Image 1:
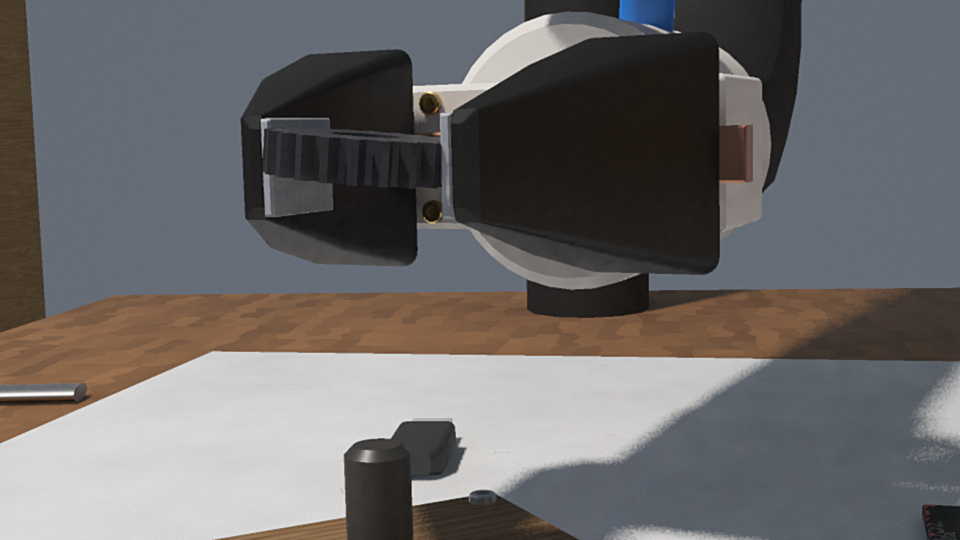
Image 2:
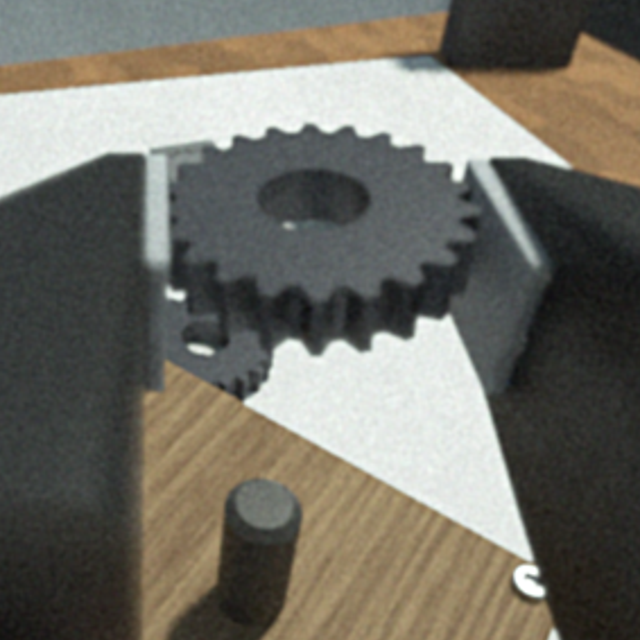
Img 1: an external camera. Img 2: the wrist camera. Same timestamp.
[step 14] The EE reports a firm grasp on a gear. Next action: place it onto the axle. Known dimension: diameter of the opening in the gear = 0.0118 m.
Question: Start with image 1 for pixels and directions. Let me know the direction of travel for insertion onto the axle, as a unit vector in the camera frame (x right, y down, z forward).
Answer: [0.02, 0.99, 0.11]
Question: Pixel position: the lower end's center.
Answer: (363, 177)
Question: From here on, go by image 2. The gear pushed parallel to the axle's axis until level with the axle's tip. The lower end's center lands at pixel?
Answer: (270, 503)
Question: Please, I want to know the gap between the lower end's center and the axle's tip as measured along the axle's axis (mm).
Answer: 45.3 mm
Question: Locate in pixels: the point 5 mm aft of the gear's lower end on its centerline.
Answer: (312, 214)
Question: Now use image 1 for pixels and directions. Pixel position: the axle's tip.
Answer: (376, 444)
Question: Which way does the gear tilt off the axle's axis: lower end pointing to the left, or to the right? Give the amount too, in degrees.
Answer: Left, 5°
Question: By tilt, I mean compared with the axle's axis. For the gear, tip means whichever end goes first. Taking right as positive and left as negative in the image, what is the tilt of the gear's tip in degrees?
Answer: -5°
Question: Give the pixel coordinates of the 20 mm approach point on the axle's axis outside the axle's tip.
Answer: (372, 328)
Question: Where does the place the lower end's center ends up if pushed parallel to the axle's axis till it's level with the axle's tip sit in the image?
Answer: (372, 443)
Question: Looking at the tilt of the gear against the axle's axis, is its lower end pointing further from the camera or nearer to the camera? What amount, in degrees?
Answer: Further, 3°
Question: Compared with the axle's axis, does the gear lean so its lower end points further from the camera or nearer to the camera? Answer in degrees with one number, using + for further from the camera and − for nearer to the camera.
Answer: 3
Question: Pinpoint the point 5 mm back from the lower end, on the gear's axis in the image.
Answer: (364, 147)
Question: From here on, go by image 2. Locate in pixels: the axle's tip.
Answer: (264, 503)
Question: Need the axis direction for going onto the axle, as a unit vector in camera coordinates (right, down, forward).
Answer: [-0.02, 0.80, 0.60]
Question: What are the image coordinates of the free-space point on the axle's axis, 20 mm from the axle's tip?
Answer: (279, 408)
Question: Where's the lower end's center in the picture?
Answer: (311, 251)
